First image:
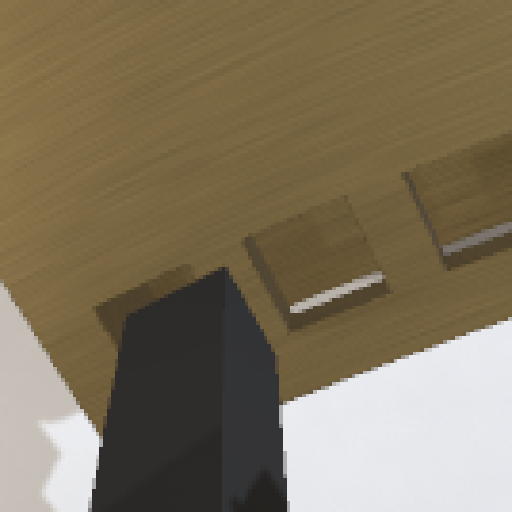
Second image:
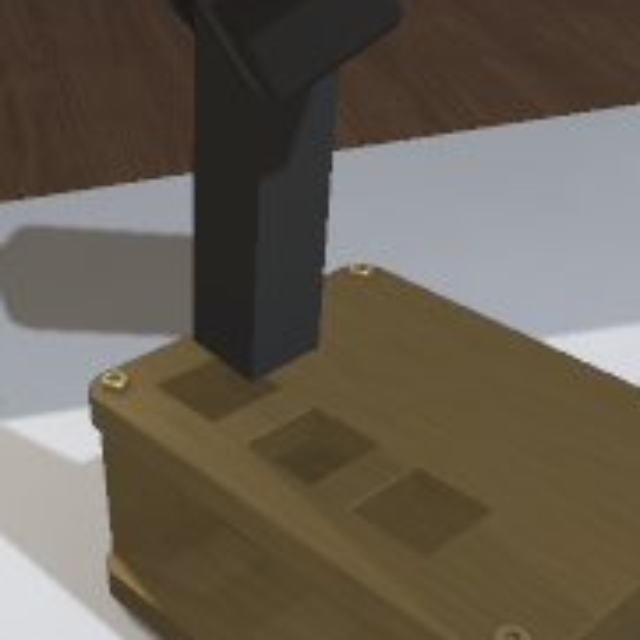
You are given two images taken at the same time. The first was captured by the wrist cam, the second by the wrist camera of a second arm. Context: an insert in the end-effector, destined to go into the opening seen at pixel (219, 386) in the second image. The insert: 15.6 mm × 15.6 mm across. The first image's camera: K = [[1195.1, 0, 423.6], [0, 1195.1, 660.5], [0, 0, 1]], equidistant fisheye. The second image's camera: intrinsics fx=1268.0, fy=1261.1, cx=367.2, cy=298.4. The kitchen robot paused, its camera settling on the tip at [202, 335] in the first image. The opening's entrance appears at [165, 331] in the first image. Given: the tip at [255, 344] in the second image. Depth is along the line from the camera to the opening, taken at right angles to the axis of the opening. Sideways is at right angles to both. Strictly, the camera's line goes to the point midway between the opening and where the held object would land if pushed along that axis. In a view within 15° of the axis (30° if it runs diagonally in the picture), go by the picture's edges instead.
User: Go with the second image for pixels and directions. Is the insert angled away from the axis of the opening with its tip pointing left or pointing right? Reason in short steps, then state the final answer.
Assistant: Tip at [255, 344]
30 mm back along its center line: [261, 197]
If it were straight, that would be at [251, 187]
The difference has a component of 9.7 px right
At about 6.15 px/mm, that's 9.7 / 6.15 = 1.6 mm
Its rear end leans asin(1.6 / 30) = 3° that way, so its tip points left
So: left
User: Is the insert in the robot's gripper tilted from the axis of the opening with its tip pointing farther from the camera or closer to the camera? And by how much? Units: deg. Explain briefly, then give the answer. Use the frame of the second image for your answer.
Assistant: If it were straight, the insert would be seen about 59° from end-on
It's seen about 53° from end-on
Its rear end leans 59 - 53 = 6° closer to the camera, so its tip points farther from the camera
So: farther, 6°
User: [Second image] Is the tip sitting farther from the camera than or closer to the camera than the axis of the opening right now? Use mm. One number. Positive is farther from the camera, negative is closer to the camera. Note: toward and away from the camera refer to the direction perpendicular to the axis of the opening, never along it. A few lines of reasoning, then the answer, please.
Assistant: The second image: tip at [255, 344], opening at [219, 386]
The first image: tip at [202, 335], opening at [165, 331]
Let g be the gap along the axis, d the offset away from the second image's camera, and s the offset to the right in the second image
s ≈ 6.9 mm
In the second image it looks 7.0 mm out along the axis: 0.84 g + 0.54 d - 0.01 s = 7.0
In the first image it looks 5.1 mm across the axis (right is positive): -0.99 d - 0.17 s = 5.1
Solving: g = 12.5 mm, d = -6.3 mm
So: -6.3
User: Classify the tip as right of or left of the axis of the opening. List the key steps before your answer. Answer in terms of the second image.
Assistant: Tip at [255, 344], opening at [219, 386]
Gap along the axis ≈ 12.5 mm
Pushed straight in, it lands at [257, 403]
Its miss has a component of 37.9 px right
Scale that way ≈ 5.52 px/mm
Offset = 37.9 / 5.52 = 6.9 mm
So: right
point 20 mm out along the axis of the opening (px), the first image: [139, 392]
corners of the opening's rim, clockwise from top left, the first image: [92, 308], [187, 264], [237, 355], [144, 394]
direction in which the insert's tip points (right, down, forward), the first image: [-0.14, -0.63, 0.76]
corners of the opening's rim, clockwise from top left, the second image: [155, 385], [224, 353], [282, 386], [212, 421]
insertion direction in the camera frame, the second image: [-0.02, 0.88, 0.48]
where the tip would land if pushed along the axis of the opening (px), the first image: [214, 300]
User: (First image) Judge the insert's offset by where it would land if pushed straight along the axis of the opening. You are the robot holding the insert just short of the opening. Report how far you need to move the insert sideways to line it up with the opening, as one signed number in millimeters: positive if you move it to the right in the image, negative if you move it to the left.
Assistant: -5.3 mm
